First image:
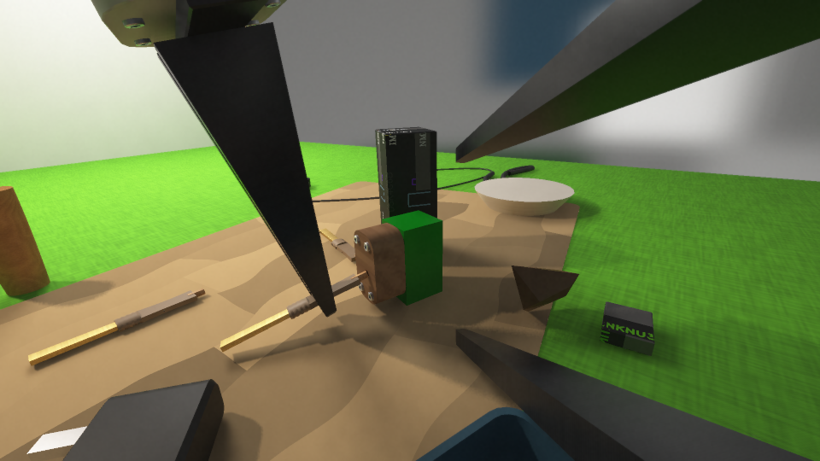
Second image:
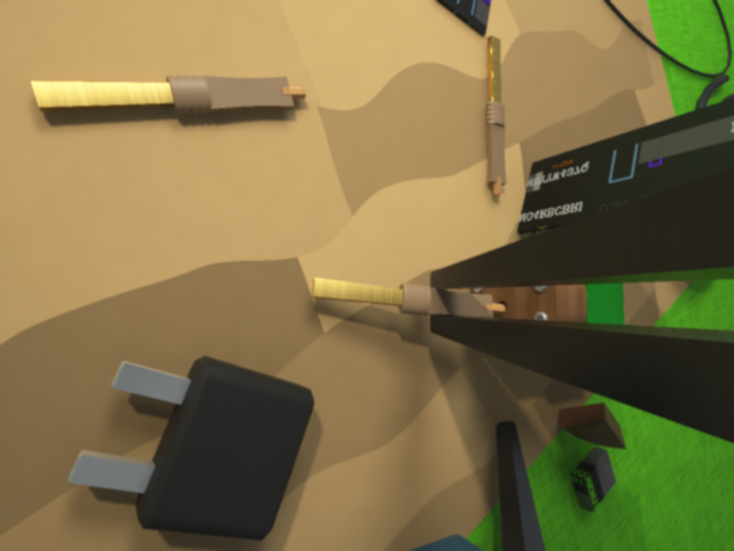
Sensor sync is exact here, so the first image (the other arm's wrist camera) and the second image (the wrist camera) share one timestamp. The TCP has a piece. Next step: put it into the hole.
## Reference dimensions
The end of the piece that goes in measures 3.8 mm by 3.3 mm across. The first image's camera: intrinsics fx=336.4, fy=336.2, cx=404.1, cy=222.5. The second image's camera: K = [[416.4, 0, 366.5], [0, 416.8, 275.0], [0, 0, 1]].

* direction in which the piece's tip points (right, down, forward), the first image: [0.86, -0.40, 0.33]
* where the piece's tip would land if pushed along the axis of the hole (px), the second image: (503, 309)
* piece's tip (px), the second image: (502, 309)

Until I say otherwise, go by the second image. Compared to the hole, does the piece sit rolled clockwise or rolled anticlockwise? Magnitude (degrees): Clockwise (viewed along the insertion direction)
Unclear from this view: probably between 3° anticlockwise and 37° anticlockwise. I'd look again from closer, or from another side.
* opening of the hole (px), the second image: (501, 306)

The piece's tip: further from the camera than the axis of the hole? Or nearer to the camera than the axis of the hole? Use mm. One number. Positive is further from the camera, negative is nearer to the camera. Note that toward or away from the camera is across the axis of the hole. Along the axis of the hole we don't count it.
-0.7
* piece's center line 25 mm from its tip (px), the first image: (321, 296)
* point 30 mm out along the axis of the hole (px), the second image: (442, 305)

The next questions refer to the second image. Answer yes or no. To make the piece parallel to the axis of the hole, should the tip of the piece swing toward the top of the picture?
yes

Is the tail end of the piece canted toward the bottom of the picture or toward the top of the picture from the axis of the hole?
up

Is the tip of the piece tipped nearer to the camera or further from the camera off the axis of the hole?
nearer
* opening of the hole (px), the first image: (366, 273)
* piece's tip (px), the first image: (366, 274)
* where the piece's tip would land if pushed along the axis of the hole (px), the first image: (367, 273)
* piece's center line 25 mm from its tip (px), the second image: (444, 302)

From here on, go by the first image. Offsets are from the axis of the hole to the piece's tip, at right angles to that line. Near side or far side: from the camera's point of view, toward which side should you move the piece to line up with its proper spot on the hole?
Far side

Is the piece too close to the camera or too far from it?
Too close

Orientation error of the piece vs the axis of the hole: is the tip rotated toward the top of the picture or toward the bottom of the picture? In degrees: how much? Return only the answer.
8° up

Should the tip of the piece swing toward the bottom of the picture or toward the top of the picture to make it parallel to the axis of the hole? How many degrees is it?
8° down
